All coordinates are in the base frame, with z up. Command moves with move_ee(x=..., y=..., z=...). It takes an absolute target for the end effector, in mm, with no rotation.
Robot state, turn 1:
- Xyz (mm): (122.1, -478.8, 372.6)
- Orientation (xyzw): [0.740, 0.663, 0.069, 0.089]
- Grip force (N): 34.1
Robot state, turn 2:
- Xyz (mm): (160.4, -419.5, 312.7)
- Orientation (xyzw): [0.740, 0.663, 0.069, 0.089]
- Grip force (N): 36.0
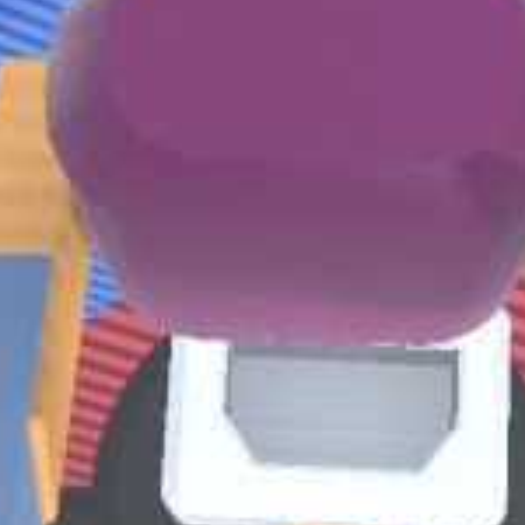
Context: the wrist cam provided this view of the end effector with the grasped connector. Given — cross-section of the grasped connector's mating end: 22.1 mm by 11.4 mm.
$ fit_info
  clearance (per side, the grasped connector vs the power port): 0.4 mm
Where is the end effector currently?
(160.4, -419.5, 312.7)

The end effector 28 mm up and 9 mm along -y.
move_ee(x=160.4, y=-428.5, z=340.7)

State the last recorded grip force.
36.0 N
